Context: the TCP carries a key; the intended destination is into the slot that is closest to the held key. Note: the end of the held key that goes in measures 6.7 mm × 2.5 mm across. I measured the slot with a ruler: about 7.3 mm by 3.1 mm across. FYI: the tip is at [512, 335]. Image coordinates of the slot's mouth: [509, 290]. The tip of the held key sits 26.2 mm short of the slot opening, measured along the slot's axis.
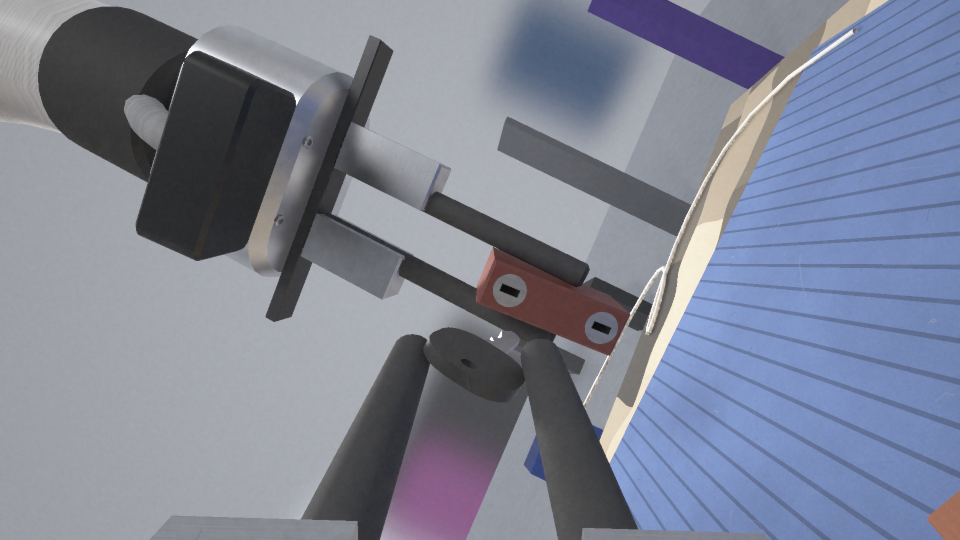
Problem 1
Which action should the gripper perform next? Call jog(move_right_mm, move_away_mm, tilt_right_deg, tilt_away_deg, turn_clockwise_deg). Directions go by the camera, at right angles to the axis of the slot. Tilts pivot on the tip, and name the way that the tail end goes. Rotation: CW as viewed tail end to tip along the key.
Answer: jog(2.4, -8.3, 16, 12, -4)

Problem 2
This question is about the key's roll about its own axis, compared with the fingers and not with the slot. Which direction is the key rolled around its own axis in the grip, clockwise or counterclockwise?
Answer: clockwise
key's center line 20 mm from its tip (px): [494, 348]
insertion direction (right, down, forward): [-0.01, -0.21, 0.98]
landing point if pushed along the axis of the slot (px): [507, 312]
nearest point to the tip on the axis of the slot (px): [514, 309]
